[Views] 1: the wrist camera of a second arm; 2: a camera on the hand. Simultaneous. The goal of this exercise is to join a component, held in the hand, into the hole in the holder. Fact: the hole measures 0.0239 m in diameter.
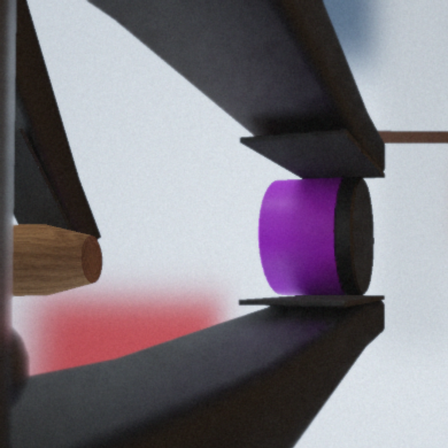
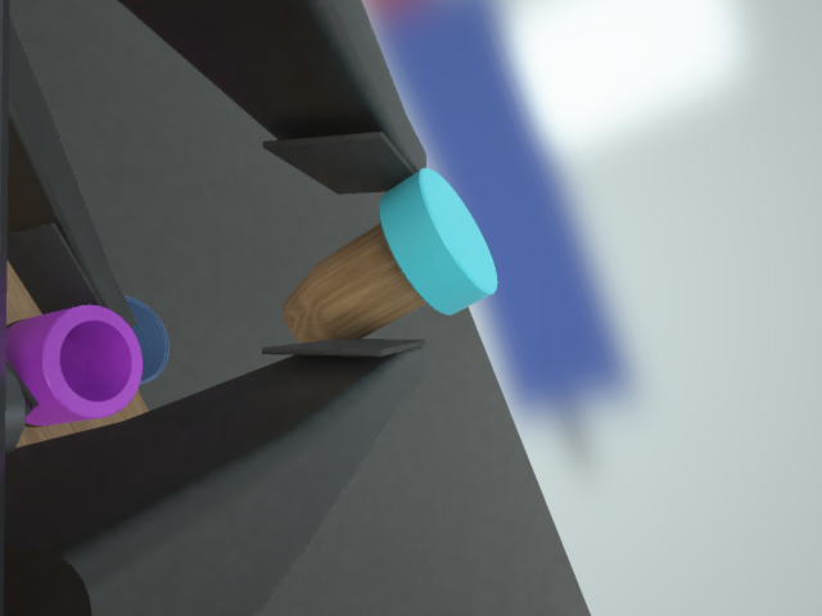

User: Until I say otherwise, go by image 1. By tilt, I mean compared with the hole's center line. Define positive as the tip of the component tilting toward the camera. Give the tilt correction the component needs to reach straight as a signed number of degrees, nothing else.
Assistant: 18
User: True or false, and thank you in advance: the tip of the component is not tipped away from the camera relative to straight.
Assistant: False
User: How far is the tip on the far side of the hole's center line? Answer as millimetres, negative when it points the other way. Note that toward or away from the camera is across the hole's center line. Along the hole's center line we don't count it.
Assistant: +2.4
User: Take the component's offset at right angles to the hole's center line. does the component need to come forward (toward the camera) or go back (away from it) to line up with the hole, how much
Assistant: forward, 2.4 mm
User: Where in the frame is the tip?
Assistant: (92, 259)
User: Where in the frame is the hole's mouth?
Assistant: (280, 237)
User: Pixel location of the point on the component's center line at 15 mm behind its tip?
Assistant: (41, 260)
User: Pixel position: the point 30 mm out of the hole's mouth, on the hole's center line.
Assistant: (185, 239)
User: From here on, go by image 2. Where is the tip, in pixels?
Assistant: (304, 321)
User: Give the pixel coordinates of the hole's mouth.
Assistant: (98, 360)
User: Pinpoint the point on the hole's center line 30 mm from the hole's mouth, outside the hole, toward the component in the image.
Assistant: (182, 344)
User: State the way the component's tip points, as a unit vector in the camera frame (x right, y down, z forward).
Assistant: [-0.81, 0.44, 0.39]
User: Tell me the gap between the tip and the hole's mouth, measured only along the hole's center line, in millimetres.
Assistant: 64.4
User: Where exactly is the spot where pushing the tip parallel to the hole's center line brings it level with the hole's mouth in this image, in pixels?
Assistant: (116, 357)
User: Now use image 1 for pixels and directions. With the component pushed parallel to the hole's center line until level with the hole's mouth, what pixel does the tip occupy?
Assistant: (284, 258)
